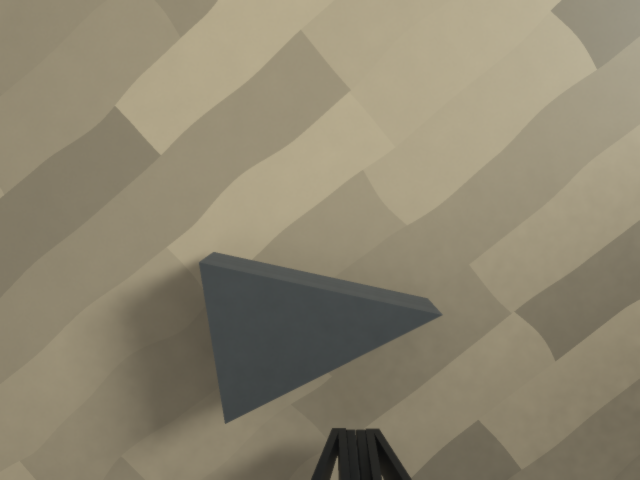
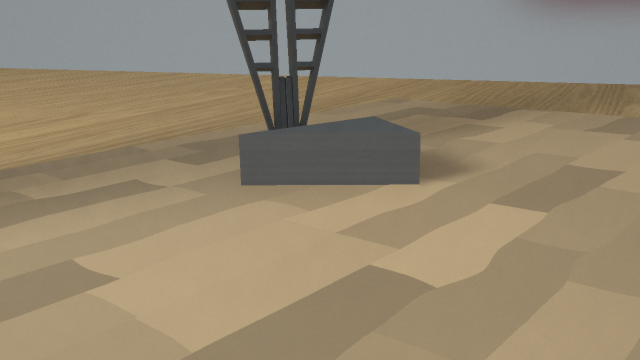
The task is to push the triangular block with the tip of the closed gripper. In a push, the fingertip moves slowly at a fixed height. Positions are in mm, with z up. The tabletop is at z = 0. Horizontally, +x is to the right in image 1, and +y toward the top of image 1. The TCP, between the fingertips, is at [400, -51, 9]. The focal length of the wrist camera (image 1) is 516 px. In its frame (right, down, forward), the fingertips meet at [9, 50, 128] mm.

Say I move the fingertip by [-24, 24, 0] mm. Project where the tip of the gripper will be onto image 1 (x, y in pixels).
[255, 346]

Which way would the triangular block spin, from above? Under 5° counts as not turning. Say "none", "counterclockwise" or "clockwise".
clockwise

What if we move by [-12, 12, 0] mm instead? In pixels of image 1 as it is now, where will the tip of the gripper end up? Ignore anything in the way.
[305, 392]

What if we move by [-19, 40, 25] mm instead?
[267, 309]

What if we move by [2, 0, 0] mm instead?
[361, 439]
